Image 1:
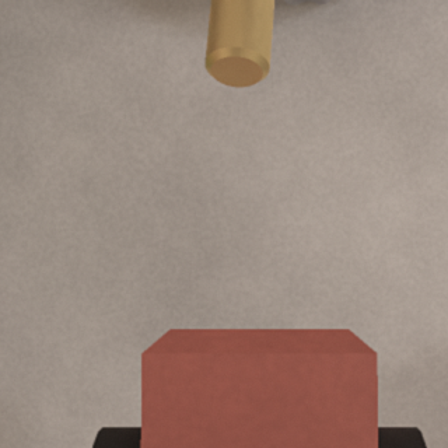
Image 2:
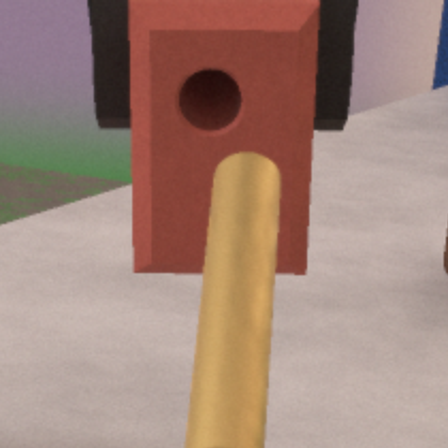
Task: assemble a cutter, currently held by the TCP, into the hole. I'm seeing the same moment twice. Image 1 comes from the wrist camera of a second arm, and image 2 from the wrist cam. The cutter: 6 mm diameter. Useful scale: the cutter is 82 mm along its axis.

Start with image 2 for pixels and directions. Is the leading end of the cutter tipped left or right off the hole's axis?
right

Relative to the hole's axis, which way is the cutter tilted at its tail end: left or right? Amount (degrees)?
4° left

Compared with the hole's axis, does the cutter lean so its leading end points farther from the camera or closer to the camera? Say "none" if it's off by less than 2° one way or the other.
closer

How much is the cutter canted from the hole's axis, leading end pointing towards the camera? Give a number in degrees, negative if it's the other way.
17

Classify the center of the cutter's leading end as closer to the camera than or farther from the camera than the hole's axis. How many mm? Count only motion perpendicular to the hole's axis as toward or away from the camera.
0.6 mm closer

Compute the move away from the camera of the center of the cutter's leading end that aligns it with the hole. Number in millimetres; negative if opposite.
0.6
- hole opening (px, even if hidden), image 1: (273, 334)
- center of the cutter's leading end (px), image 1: (236, 72)
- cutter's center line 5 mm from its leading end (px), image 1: (240, 27)
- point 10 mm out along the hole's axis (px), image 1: (273, 225)
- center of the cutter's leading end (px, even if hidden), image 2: (247, 176)
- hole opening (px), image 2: (210, 101)
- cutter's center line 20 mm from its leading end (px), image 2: (234, 325)
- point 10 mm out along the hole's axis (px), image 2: (210, 132)
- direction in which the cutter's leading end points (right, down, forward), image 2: [0.08, -0.75, 0.66]
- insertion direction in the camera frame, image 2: [0.02, -0.53, 0.85]
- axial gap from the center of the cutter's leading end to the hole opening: 24.2 mm
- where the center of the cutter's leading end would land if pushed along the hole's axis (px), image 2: (243, 94)
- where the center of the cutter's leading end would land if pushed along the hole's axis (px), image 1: (236, 333)
